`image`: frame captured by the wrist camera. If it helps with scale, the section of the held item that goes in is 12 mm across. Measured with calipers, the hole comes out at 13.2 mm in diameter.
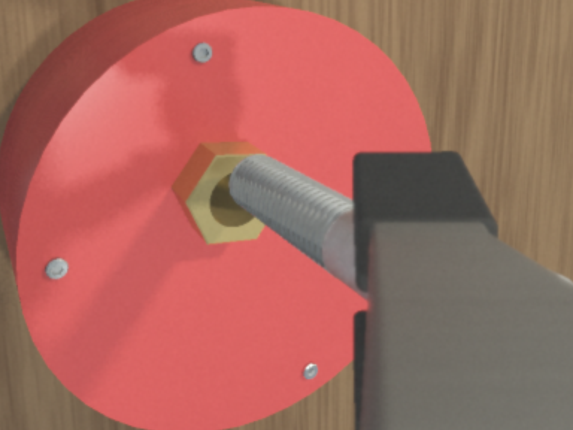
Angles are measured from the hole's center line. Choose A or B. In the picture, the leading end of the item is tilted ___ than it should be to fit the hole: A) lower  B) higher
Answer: A

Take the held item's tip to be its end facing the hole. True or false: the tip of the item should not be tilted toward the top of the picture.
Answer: False

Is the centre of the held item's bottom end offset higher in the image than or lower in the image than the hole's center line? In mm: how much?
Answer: higher, 7.9 mm

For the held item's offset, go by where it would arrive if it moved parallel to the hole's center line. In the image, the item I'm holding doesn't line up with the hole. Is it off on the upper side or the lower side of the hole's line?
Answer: upper

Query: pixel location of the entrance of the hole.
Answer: x=237, y=199

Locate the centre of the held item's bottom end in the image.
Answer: x=254, y=181

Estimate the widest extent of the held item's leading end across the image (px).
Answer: 56 px

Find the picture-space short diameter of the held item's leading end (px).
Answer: 48 px

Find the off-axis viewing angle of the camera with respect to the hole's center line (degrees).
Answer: 31 deg

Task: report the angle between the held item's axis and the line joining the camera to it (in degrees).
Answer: 28 deg

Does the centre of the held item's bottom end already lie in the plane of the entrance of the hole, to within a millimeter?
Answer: no

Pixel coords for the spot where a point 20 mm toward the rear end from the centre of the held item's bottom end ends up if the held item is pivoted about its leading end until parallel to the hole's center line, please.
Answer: x=299, y=214

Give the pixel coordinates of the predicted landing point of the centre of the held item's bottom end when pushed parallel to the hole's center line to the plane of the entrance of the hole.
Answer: x=235, y=166

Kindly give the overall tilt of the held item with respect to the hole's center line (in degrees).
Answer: 4 deg

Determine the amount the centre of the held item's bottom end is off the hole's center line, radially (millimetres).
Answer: 7.9 mm
